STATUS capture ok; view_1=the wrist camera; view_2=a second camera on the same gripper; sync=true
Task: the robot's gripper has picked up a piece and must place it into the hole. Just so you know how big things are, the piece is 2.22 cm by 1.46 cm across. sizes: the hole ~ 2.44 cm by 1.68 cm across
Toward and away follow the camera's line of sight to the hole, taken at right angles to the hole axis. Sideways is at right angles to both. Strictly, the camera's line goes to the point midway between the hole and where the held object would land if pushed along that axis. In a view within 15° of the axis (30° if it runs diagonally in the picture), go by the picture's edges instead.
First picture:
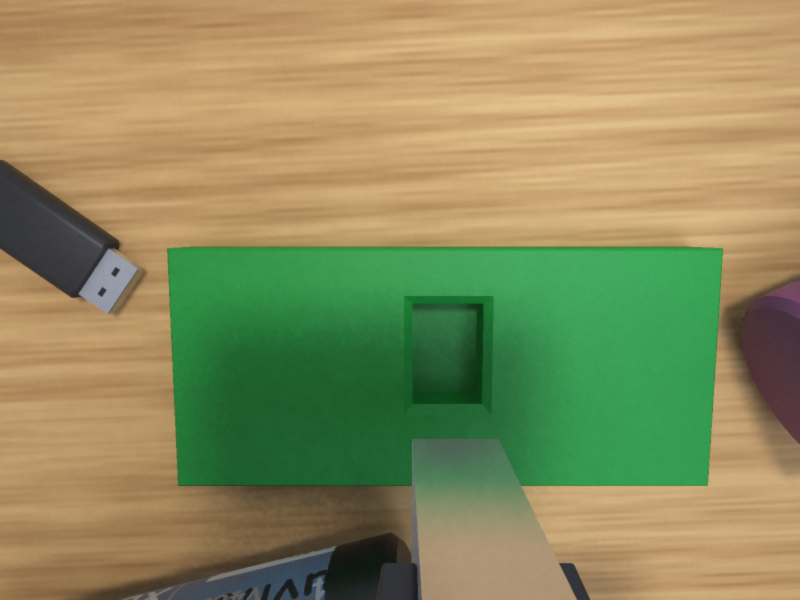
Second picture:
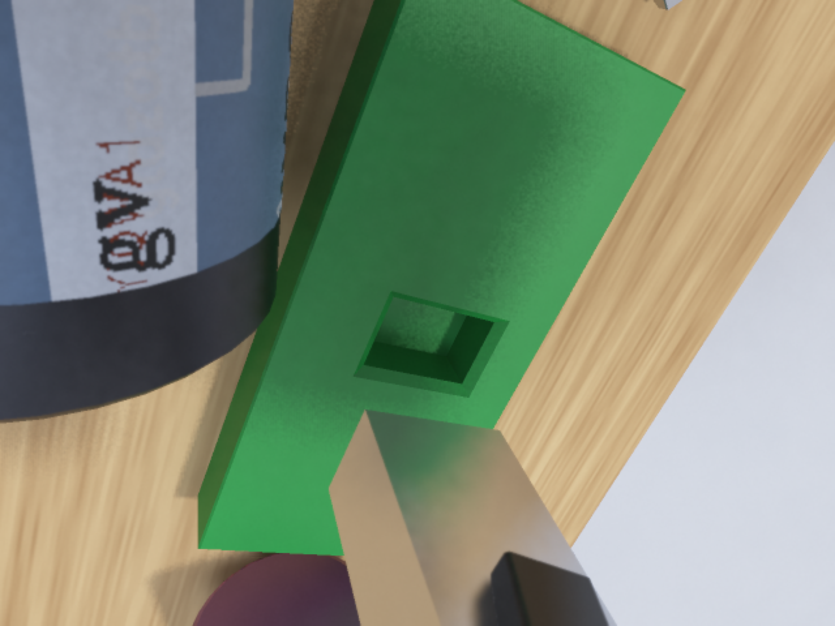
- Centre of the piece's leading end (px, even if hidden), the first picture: (453, 498)
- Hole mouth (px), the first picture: (448, 356)
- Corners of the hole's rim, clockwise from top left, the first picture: (412, 304), (484, 304), (483, 406), (412, 406)
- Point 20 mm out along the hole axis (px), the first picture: (456, 377)
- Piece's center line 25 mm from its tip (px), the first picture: (471, 585)
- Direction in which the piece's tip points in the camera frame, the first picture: [0.00, -0.11, 0.99]
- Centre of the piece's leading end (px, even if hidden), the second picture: (414, 454)
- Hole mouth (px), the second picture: (432, 348)
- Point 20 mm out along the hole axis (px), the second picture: (465, 408)
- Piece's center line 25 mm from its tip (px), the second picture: (475, 602)
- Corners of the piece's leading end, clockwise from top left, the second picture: (367, 411), (489, 430), (454, 491), (335, 479)
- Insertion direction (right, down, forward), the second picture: [-0.28, -0.50, 0.82]
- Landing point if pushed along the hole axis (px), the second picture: (361, 323)
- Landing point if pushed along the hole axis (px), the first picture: (439, 426)
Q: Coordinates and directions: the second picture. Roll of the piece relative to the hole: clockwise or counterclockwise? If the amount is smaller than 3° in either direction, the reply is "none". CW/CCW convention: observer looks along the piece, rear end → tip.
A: none
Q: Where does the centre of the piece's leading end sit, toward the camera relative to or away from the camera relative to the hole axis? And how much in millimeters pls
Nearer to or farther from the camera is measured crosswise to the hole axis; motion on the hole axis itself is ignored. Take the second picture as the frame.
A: Toward, 13 mm
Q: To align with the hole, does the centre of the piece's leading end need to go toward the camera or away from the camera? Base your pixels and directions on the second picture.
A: Away
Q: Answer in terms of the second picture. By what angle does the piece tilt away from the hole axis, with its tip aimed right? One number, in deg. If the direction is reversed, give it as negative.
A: 0
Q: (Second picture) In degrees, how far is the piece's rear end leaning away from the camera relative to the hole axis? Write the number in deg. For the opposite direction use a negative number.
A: 0
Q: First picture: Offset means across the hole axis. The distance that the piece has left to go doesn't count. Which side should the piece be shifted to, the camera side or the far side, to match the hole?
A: The camera side, 16 mm.
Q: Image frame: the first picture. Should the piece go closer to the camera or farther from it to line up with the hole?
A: Closer
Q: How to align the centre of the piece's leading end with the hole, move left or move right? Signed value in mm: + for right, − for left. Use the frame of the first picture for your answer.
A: 7
